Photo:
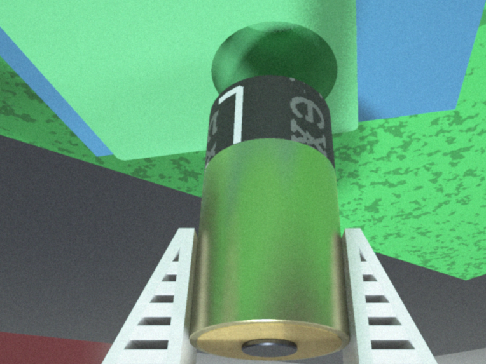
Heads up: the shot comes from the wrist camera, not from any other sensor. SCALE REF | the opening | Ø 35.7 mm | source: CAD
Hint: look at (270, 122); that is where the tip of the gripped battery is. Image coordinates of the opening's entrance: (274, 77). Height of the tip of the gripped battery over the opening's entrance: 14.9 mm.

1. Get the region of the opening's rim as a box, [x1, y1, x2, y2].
[211, 21, 337, 119]

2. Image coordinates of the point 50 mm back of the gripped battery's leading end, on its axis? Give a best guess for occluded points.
(269, 294)

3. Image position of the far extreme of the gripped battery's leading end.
(270, 160)

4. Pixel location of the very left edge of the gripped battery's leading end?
(210, 123)

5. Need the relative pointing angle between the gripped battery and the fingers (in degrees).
3 deg

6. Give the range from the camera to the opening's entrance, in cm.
12.8 cm

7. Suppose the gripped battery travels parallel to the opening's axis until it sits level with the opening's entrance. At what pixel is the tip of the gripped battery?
(269, 82)

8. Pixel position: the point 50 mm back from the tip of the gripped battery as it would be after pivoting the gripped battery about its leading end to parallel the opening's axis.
(270, 298)

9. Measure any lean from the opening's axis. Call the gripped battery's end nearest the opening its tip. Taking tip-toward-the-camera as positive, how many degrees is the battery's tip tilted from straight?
-3 degrees

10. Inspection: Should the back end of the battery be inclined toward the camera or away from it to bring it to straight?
The back end should be inclined 3° away from the camera.
